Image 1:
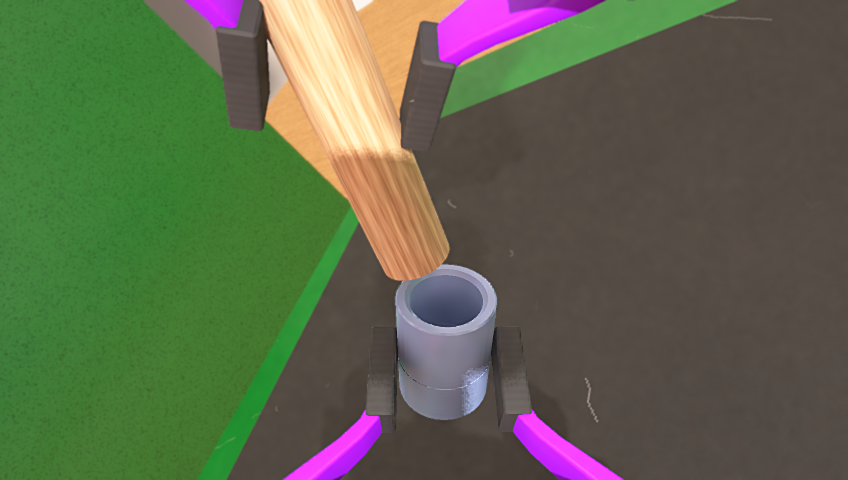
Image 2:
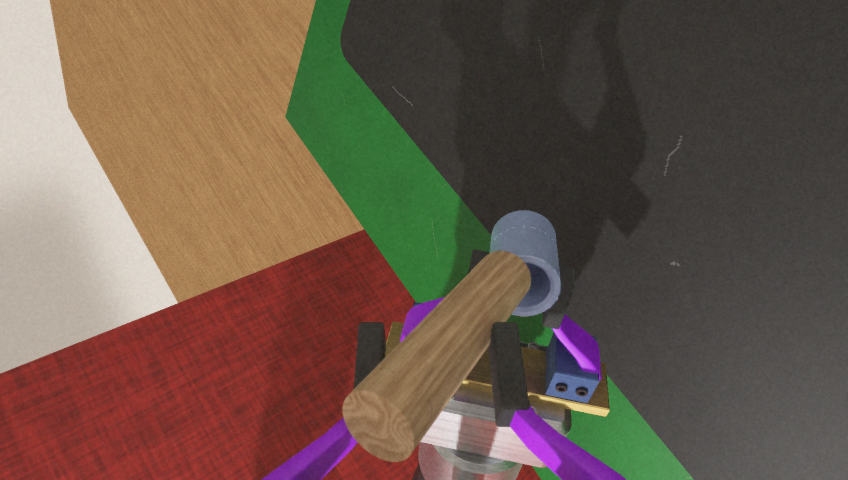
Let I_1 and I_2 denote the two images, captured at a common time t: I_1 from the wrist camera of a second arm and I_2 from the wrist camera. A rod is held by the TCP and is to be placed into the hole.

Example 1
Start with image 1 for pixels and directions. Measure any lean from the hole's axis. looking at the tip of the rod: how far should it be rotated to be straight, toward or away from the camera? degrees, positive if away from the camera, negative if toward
+2°

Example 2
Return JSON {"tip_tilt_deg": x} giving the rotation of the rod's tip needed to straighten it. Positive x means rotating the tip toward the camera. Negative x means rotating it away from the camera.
{"tip_tilt_deg": -2}

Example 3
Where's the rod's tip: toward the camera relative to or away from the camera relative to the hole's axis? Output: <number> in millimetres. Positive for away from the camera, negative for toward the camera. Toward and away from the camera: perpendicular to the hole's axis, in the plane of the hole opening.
7

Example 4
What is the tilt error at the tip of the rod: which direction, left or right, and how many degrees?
Right, 19°

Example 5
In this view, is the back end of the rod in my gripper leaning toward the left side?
Yes
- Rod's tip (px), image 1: (416, 256)
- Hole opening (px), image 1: (446, 296)
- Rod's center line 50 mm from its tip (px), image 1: (326, 56)
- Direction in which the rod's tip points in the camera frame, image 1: [0.33, 0.77, 0.54]
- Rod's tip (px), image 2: (504, 275)
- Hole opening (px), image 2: (522, 287)
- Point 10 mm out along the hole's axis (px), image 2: (522, 305)
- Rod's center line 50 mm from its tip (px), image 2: (428, 366)
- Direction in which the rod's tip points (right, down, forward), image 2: [0.47, -0.36, 0.80]
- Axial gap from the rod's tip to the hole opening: 6 mm
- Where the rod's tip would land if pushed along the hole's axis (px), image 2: (505, 265)
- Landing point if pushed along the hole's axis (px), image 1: (416, 276)

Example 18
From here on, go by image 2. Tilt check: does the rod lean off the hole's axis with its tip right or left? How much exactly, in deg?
Right, 19°

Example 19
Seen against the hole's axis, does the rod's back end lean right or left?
Left
